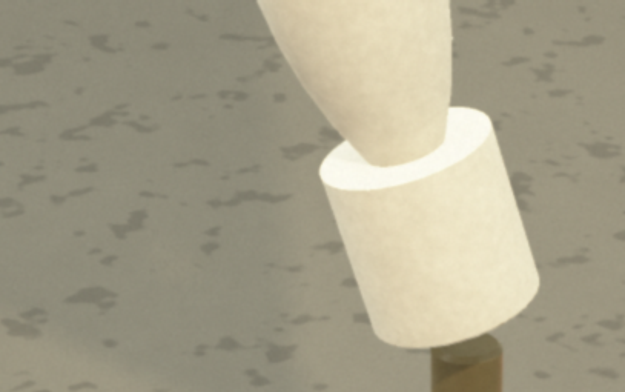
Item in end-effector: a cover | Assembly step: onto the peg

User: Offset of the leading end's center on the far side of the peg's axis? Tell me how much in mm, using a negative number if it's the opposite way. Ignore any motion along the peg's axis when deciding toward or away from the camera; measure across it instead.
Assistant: -1
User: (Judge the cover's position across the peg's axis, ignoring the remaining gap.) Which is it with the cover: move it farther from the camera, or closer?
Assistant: Move it farther from the camera, 1 mm.
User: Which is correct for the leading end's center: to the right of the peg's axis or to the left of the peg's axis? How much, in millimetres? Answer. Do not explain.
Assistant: 1 mm left
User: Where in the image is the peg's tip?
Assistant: [466, 343]
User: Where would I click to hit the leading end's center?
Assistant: [456, 306]
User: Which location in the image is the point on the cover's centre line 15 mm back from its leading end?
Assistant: [398, 128]
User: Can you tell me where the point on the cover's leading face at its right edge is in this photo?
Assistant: [540, 284]
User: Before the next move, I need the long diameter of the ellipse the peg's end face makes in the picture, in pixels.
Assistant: 61
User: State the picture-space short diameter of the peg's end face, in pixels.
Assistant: 27
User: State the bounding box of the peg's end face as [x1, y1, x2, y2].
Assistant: [436, 329, 497, 356]
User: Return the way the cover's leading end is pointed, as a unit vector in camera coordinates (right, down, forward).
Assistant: [0.25, 0.84, 0.48]
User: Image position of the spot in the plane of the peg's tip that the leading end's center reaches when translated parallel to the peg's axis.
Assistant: [457, 349]
